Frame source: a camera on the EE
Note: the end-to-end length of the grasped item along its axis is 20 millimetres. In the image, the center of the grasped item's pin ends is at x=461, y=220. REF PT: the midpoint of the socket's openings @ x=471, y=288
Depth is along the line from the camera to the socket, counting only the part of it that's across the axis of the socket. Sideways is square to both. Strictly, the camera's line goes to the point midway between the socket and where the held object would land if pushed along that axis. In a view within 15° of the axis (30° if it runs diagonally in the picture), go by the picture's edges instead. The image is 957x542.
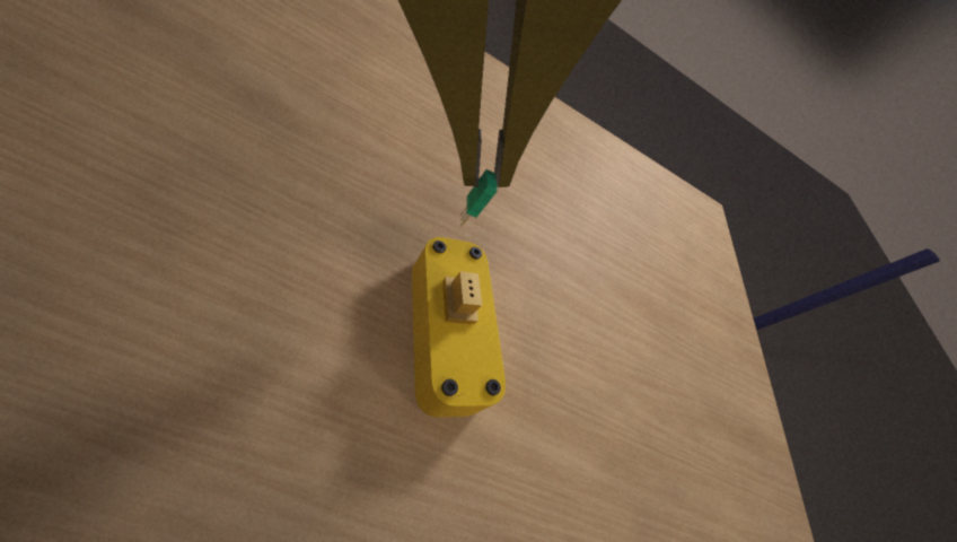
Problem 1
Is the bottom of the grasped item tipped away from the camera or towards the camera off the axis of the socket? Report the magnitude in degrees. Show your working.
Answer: Bottom at x=461, y=220
10 mm back along its center line: x=476, y=200
If it were straight, that would be at x=473, y=201
The difference has a component of 2.5 px away from the camera
At about 2.08 px/mm, that's 2.5 / 2.08 = 1.2 mm
Its upper end leans asin(1.2 / 10) = 7° that way, so its bottom points towards the camera
Answer: Towards, 7°

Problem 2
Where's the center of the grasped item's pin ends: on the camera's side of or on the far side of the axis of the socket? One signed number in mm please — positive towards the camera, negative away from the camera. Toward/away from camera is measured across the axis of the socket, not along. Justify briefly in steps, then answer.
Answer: Bottom at x=461, y=220, socket at x=471, y=288
Gap along the axis ≈ 7.0 mm
Pushed straight in, it lands at x=453, y=232
Its miss has a component of 33.6 px away from the camera
Scale that way ≈ 2.23 px/mm
Offset = 33.6 / 2.23 = 15.1 mm
Answer: -15.1

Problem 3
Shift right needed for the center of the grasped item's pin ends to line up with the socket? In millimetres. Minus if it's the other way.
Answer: 16.4

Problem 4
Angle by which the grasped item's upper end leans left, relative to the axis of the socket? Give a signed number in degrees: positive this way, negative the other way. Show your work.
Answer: Bottom at x=461, y=220
10 mm back along its center line: x=476, y=200
If it were straight, that would be at x=473, y=201
The difference has a component of 1.0 px right
At about 3.15 px/mm, that's 1.0 / 3.15 = 0.3 mm
Its upper end leans asin(0.3 / 10) = 2° that way, so its bottom points left
Answer: -2
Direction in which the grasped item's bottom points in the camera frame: [-0.51, 0.54, 0.67]
